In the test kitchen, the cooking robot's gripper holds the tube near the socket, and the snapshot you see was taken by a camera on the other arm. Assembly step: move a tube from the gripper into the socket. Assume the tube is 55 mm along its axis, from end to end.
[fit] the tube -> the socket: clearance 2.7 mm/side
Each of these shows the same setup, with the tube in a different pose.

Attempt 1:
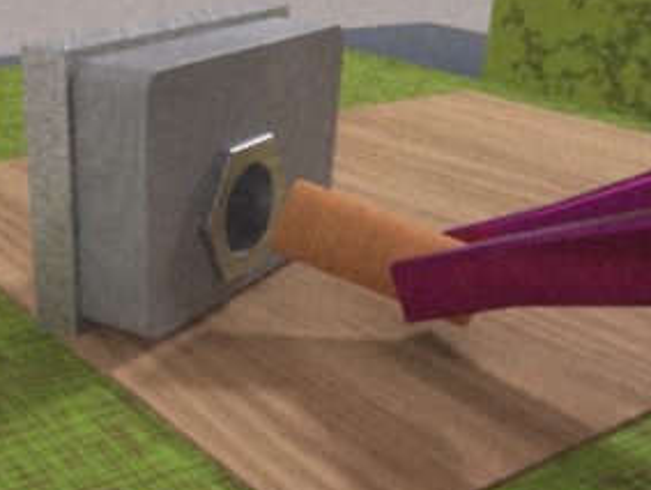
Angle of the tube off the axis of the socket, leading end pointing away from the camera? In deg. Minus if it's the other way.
-16.5
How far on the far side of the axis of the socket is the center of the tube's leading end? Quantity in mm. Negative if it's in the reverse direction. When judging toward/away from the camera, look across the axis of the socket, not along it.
+2
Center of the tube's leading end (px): (287, 215)
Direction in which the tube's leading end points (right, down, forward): [-0.90, -0.40, 0.19]

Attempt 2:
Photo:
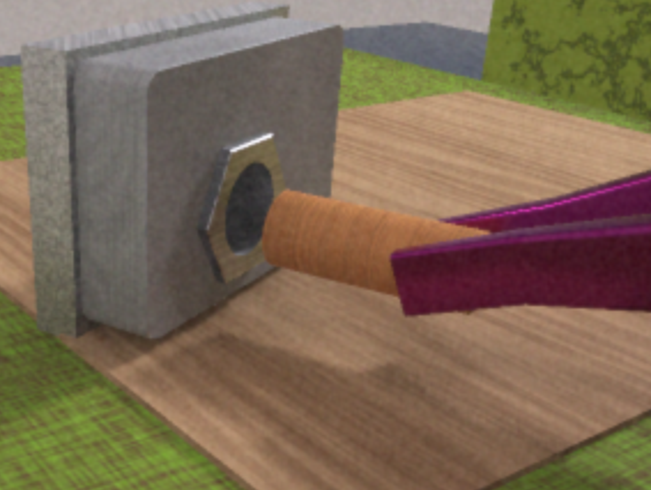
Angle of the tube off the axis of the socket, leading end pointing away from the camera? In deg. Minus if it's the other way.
0.0
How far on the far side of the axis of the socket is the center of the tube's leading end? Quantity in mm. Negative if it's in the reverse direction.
0
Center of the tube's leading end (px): (281, 228)
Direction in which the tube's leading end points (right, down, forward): [-0.83, -0.27, 0.49]

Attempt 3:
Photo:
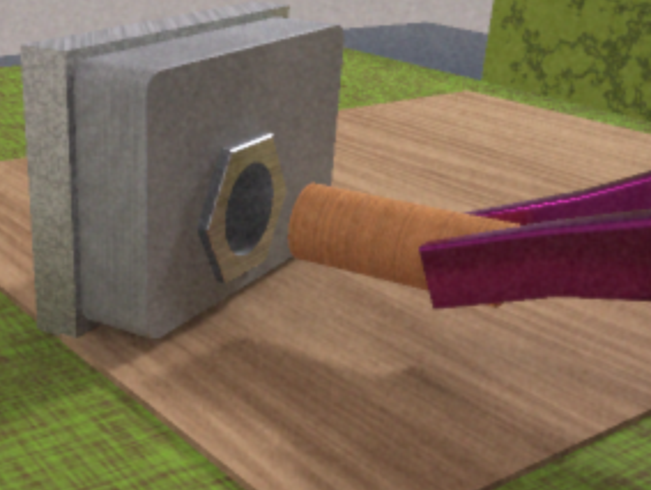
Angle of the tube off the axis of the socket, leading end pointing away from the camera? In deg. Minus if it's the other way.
-0.1
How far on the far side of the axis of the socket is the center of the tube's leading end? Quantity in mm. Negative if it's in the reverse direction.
+3
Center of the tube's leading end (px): (306, 221)
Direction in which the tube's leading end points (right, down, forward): [-0.83, -0.27, 0.48]

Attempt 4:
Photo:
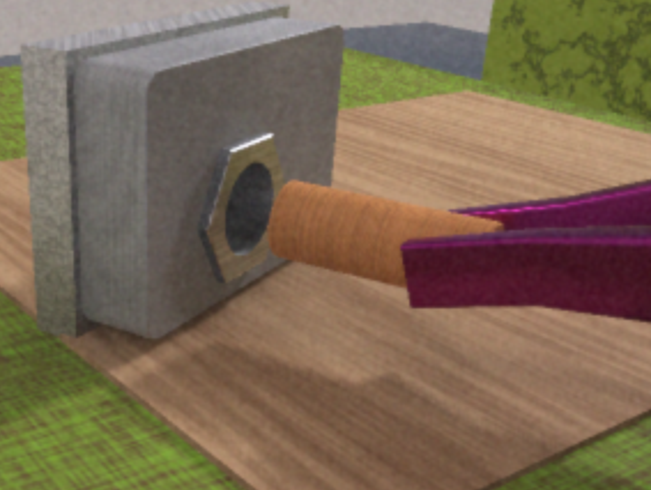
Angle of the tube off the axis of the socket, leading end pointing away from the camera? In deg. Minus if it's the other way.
+0.1
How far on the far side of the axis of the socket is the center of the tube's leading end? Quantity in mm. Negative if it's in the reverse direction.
-2
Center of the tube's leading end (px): (287, 219)
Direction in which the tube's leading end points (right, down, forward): [-0.83, -0.27, 0.49]

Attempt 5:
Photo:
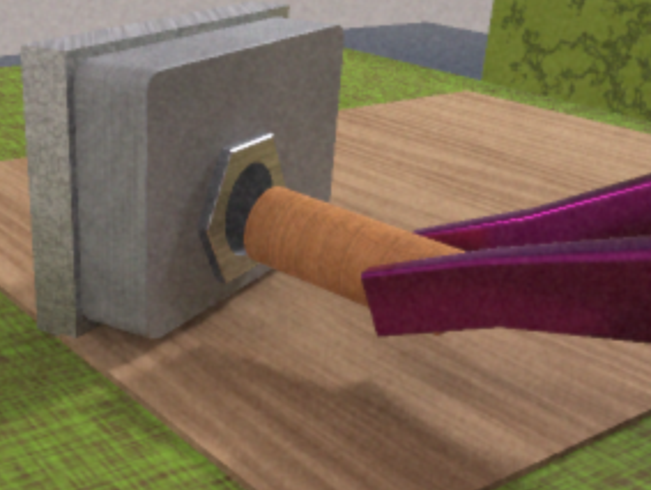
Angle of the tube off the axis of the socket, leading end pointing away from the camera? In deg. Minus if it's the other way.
+6.1
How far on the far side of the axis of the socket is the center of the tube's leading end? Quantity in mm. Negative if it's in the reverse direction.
-6
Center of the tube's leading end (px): (268, 224)
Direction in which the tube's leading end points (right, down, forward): [-0.74, -0.38, 0.55]
